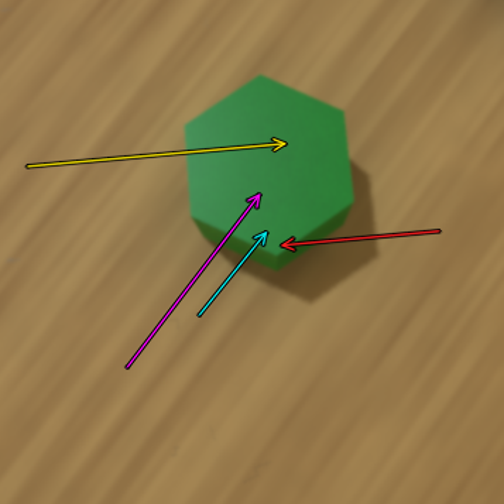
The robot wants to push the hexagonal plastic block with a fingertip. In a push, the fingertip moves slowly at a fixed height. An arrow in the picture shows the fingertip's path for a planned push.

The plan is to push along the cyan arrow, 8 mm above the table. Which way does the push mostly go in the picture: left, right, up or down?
up

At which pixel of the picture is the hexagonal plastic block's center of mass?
(269, 178)

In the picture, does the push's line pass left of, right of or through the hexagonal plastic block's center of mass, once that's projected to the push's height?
Right of it

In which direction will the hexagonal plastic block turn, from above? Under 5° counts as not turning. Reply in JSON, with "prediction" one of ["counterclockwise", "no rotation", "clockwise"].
{"prediction": "counterclockwise"}
